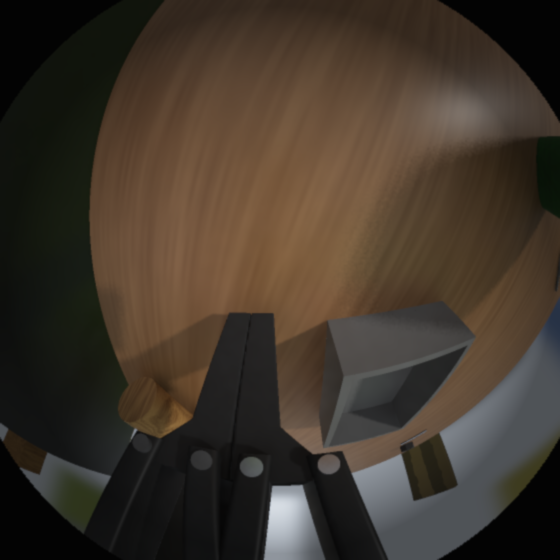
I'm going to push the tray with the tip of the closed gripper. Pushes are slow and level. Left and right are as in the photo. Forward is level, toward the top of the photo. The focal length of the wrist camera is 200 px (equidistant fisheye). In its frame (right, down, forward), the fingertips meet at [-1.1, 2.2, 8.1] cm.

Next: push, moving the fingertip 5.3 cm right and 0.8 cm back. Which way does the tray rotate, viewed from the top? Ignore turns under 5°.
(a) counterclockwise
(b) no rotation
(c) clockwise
c

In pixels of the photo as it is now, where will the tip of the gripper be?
[368, 340]

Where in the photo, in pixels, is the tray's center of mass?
[377, 388]

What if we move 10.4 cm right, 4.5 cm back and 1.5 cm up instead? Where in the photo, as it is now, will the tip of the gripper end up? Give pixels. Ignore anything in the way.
[426, 386]
